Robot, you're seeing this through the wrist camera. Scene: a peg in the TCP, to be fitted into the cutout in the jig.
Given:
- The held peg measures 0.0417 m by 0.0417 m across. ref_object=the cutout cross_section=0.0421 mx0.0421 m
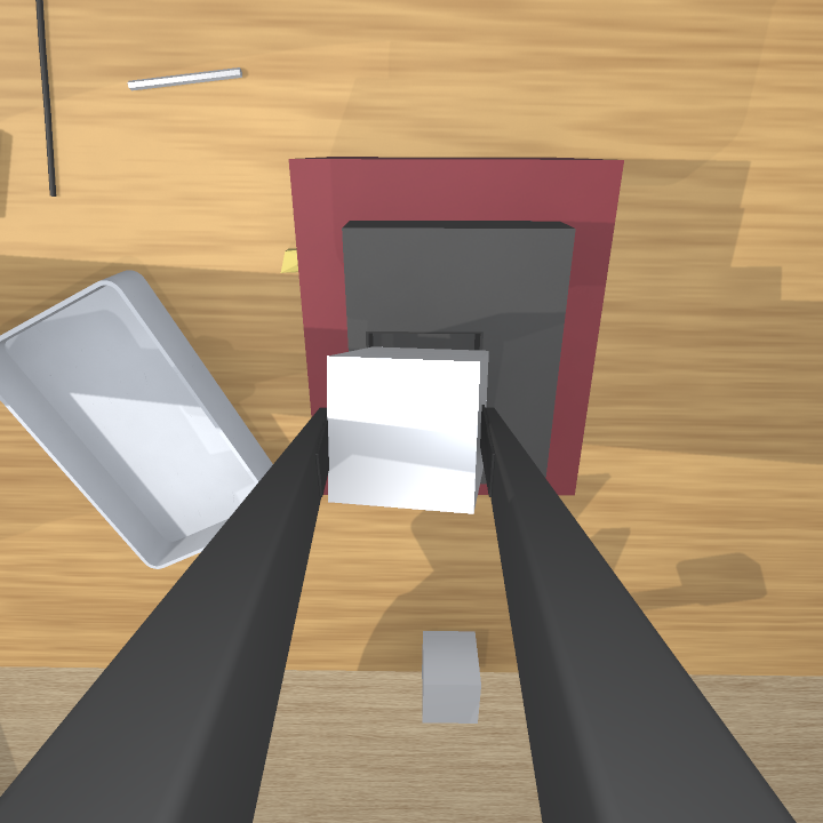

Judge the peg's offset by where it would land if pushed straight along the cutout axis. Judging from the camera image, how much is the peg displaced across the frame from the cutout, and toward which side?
1.2 mm toward the right
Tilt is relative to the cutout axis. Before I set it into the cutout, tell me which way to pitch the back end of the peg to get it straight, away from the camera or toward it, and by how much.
Away from the camera by 16°
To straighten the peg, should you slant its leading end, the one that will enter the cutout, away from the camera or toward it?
toward
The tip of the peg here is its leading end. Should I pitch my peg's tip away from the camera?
No.
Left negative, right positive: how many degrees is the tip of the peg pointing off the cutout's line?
9°
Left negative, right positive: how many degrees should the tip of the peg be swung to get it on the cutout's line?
-9°
